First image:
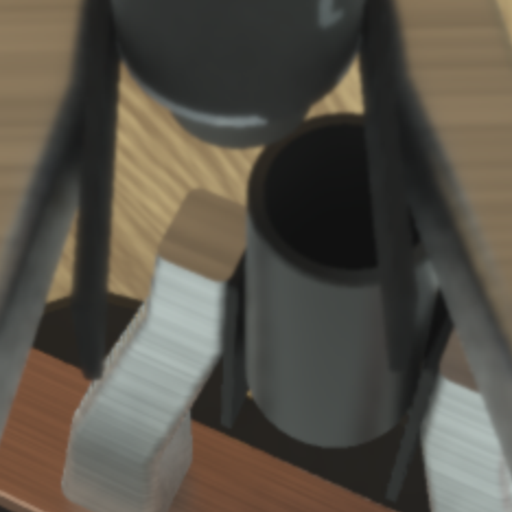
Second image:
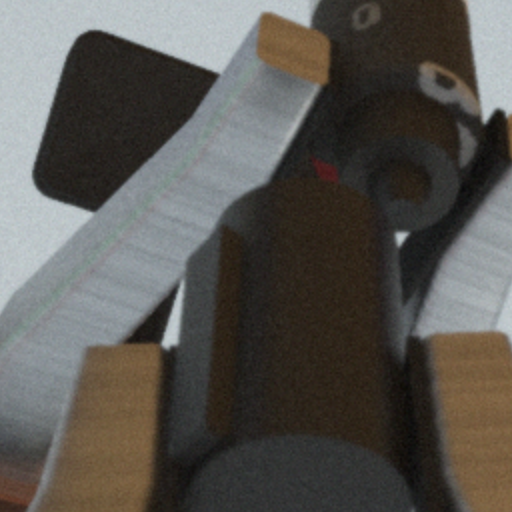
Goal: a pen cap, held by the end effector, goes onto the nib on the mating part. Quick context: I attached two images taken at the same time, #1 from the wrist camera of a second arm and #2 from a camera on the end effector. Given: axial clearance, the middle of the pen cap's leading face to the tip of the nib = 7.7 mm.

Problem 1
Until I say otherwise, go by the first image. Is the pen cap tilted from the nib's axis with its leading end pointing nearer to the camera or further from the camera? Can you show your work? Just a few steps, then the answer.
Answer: Leading end at (349, 193)
30 mm back along its center line: (333, 350)
If it were straight, that would be at (336, 343)
The difference has a component of 7.1 px nearer to the camera
At about 8.62 px/mm, that's 7.1 / 8.62 = 0.8 mm
Its tail end leans asin(0.8 / 30) = 2° that way, so its leading end points further from the camera
=> further
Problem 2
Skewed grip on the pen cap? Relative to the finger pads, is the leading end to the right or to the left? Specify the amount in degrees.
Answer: left, 2°
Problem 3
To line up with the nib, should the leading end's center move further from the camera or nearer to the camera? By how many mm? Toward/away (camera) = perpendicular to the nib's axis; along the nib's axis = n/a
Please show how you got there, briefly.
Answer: The first image: leading end at (349, 193), nib at (240, 121)
The second image: leading end at (304, 251), nib at (401, 215)
Let g be the gap along the axis, d the offset away from the first image's camera, and s the offset to the right in the first image
s ≈ 10.0 mm
In the first image it looks 6.8 mm out along the axis: 0.57 g - 0.82 d + 0.06 s = 6.8
In the second image it looks -10.0 mm across the axis (right is positive): 0.44 d - 0.9 s = -10.0
Solving: g = 7.6 mm, d = -2.3 mm
=> further, 2.3 mm
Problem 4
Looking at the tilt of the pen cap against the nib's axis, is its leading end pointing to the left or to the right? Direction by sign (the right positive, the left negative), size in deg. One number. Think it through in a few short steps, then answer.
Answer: Leading end at (349, 193)
30 mm back along its center line: (333, 350)
If it were straight, that would be at (336, 343)
The difference has a component of 3.0 px to the left
At about 9.31 px/mm, that's 3.0 / 9.31 = 0.3 mm
Its tail end leans asin(0.3 / 30) = 1° that way, so its leading end points to the right
=> 1
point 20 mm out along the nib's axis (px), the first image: (243, 237)
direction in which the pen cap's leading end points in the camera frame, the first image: [0.01, -0.66, -0.75]
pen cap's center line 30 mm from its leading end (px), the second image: (299, 482)
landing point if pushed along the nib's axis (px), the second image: (304, 204)
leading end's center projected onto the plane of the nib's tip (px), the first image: (354, 146)
